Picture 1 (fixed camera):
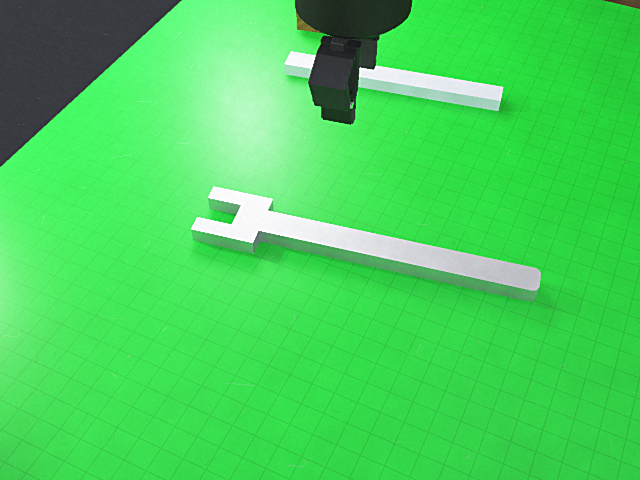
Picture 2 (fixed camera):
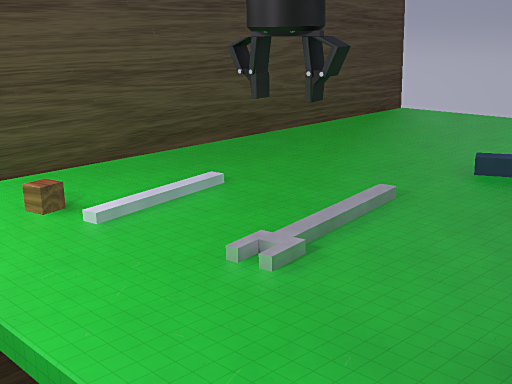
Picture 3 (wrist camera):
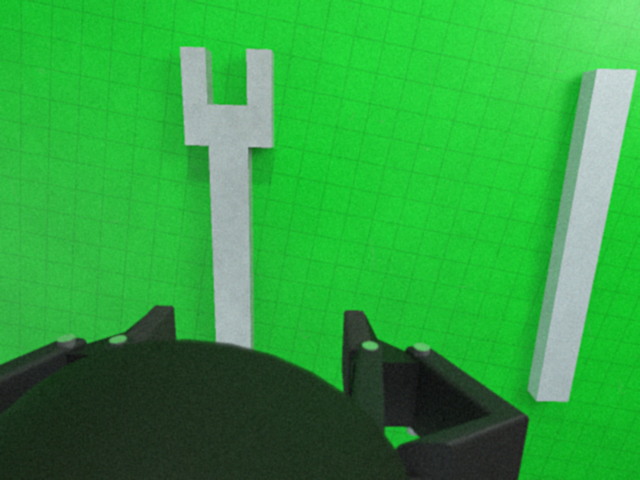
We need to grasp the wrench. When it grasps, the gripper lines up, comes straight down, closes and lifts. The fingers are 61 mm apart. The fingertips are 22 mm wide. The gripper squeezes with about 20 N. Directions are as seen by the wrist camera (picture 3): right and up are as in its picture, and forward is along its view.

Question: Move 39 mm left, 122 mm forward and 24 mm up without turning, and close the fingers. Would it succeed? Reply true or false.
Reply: false

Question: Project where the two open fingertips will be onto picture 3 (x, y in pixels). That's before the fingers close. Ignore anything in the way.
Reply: (183, 256) and (274, 259)

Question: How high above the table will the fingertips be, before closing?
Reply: 17 mm
